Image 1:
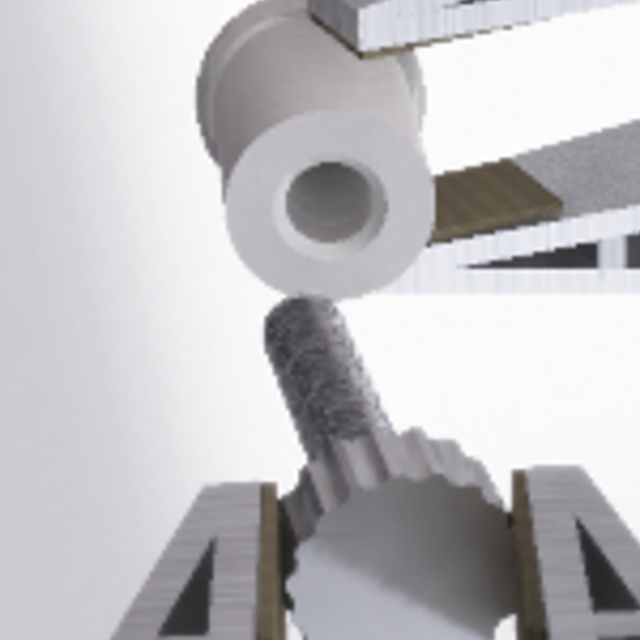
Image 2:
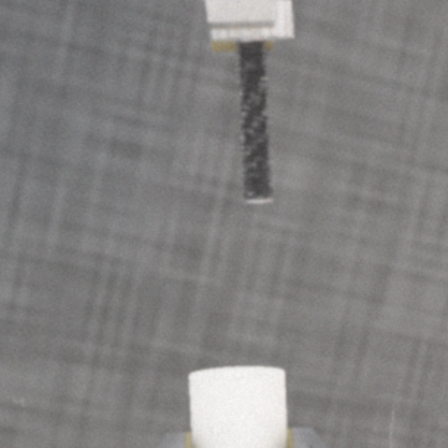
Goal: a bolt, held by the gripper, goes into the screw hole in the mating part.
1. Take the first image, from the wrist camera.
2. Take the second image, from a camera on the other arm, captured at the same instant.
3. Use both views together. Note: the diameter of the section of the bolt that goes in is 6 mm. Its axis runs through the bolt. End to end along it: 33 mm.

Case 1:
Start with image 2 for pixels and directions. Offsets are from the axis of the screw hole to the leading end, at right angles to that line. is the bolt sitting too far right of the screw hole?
yes
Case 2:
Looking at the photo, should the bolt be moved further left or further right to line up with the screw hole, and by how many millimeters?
Further left, 4.9 mm
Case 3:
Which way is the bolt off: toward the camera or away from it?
Away from the camera, 3.9 mm.
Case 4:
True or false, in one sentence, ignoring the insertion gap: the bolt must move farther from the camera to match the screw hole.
False, it must not move farther from the camera.
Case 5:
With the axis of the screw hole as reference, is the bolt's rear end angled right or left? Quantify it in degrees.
0 degrees
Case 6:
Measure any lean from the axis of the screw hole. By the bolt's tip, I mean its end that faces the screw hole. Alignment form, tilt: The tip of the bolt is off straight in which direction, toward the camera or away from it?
The tip is off straight by 7° away from the camera.
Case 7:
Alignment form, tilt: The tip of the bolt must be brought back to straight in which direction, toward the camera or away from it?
The tip must be brought back 7° toward the camera.
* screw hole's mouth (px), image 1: (330, 207)
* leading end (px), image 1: (302, 329)
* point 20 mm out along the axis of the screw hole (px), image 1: (351, 322)
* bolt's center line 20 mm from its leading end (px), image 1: (361, 470)
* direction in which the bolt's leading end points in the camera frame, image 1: [-0.24, -0.41, 0.88]
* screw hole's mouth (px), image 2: (236, 373)
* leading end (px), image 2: (258, 201)
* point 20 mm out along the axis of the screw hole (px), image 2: (232, 259)
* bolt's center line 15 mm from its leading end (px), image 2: (254, 114)
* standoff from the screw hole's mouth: 30.0 mm
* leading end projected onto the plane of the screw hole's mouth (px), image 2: (264, 369)
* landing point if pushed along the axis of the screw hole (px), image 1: (276, 154)
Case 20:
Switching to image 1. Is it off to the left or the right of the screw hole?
left
